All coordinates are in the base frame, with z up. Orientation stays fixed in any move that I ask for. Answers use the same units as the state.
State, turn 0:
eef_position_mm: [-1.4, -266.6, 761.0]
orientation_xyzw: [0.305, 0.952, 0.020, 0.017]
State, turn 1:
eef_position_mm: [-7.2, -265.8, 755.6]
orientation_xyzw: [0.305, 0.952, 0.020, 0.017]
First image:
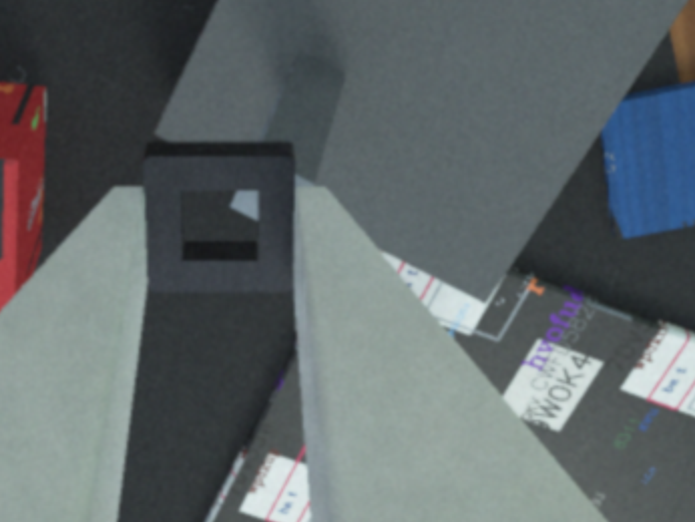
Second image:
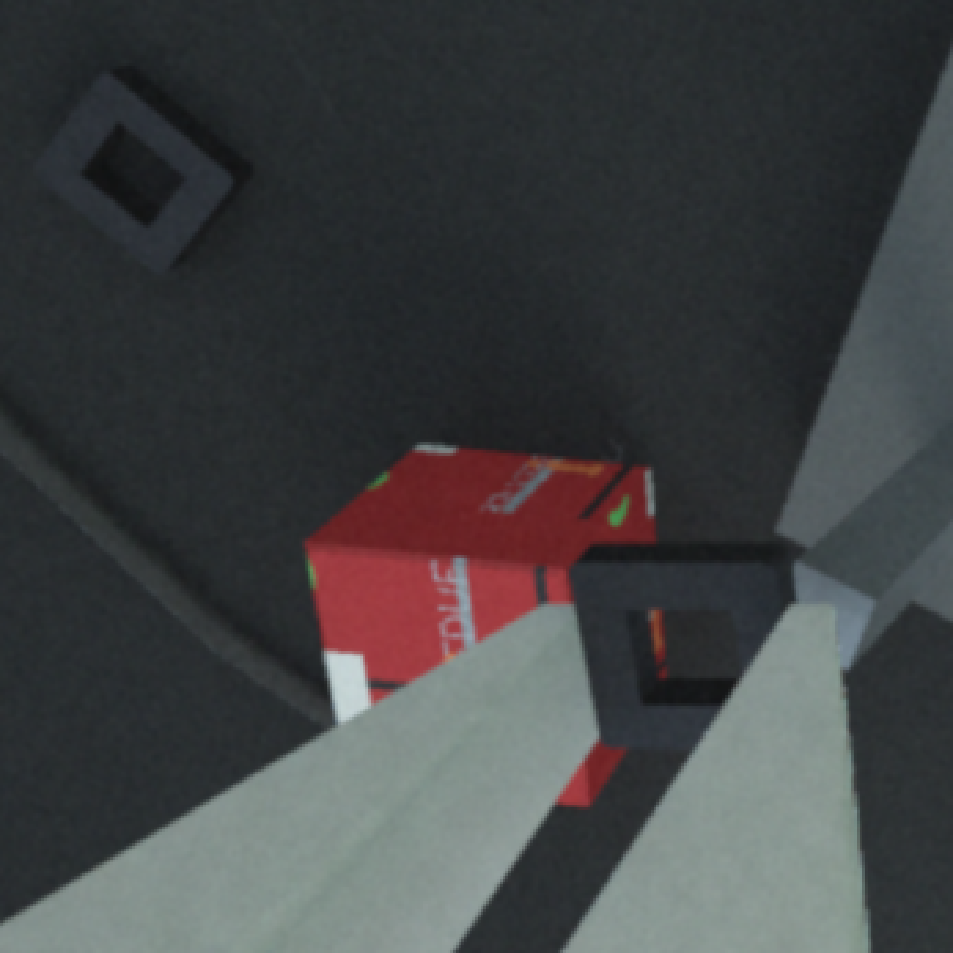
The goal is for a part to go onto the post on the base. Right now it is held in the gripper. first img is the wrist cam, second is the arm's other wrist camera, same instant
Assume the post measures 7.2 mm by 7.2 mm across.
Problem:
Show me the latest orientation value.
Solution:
[0.305, 0.952, 0.020, 0.017]
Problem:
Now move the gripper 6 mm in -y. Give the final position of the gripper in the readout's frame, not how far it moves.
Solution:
[-7.2, -271.8, 755.6]
